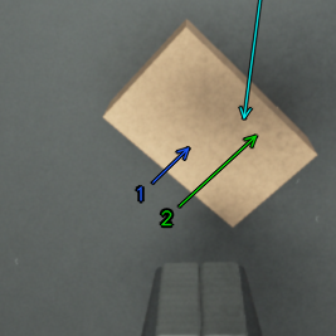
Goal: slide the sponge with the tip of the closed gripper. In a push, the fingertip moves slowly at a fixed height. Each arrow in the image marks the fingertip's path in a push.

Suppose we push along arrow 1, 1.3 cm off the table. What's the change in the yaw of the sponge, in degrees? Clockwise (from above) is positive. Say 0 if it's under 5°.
0
